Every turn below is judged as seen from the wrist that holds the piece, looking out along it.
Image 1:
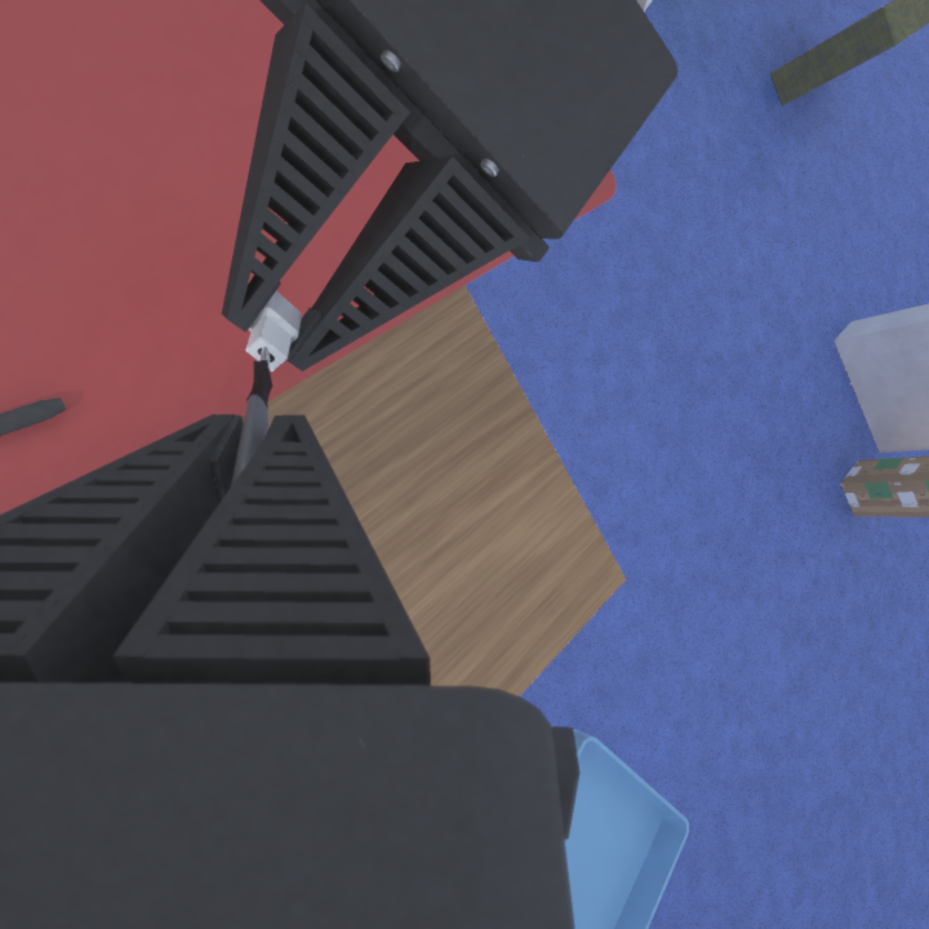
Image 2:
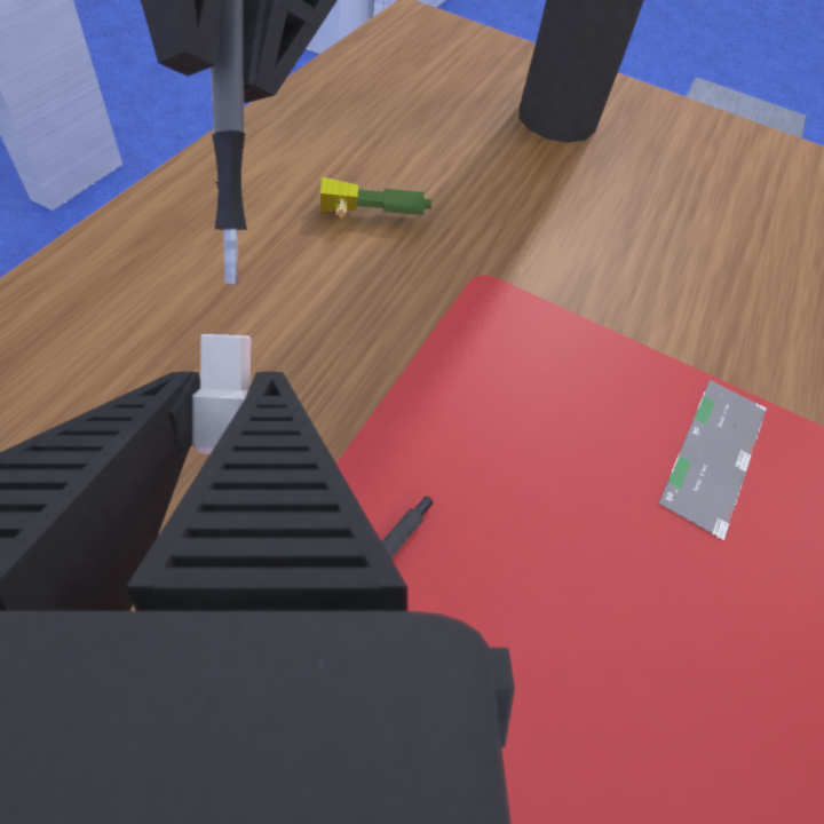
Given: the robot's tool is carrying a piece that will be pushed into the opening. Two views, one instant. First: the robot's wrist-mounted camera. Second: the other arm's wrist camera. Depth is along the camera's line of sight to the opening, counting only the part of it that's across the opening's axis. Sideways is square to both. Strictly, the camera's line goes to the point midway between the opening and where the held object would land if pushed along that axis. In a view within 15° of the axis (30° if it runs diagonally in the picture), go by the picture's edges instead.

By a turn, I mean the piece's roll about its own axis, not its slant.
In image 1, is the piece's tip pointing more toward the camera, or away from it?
Away
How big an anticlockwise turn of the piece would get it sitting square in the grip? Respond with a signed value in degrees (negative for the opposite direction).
-2
